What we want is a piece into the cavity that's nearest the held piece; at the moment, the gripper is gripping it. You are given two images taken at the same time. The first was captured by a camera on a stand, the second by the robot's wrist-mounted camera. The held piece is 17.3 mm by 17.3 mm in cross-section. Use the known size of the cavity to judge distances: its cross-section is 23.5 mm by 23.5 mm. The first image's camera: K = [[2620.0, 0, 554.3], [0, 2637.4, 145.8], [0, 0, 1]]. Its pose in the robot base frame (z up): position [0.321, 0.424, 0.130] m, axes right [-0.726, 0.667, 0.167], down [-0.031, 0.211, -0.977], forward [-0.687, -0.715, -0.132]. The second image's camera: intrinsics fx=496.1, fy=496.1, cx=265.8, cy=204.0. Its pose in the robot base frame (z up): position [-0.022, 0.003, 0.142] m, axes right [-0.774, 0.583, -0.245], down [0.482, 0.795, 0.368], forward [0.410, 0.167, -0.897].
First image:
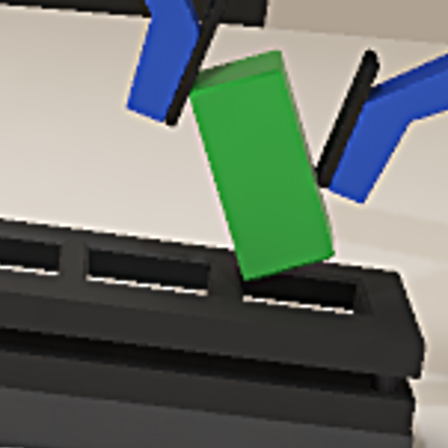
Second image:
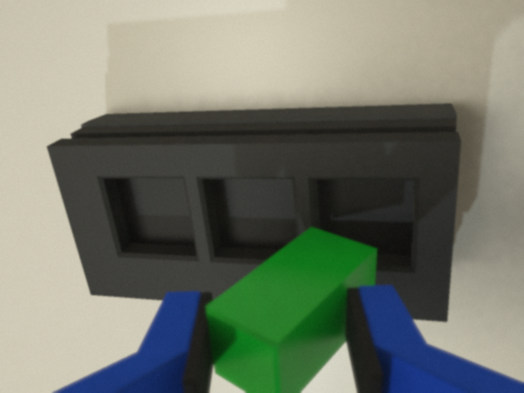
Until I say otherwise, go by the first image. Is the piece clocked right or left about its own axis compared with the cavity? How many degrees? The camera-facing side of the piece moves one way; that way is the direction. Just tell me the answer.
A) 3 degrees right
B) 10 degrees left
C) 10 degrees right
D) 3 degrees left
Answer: D
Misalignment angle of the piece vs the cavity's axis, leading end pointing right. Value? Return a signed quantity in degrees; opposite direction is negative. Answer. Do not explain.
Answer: 25
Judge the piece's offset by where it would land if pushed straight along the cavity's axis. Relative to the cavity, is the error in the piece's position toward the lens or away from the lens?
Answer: Toward the lens
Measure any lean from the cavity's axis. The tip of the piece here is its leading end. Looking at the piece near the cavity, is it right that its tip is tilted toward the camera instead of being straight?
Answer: No
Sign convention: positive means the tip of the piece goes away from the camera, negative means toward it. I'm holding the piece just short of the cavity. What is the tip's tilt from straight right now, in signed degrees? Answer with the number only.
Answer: 3
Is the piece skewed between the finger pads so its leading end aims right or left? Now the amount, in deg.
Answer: 39 degrees right
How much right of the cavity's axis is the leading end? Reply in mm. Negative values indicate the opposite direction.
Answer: -3.3
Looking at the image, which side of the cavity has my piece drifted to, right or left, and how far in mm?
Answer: Left, 3.3 mm
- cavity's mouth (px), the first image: [302, 288]
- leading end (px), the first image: [290, 257]
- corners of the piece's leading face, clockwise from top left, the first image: [249, 256], [329, 233], [332, 258], [249, 281]
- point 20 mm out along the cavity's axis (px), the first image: [319, 186]
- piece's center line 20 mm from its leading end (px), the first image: [260, 157]
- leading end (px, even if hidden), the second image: [343, 267]
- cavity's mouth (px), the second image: [363, 225]
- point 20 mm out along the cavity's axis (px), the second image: [356, 271]
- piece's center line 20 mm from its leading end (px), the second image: [294, 312]
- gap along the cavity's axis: 7.6 mm
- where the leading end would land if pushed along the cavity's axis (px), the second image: [346, 250]
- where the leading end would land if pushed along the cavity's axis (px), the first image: [283, 296]
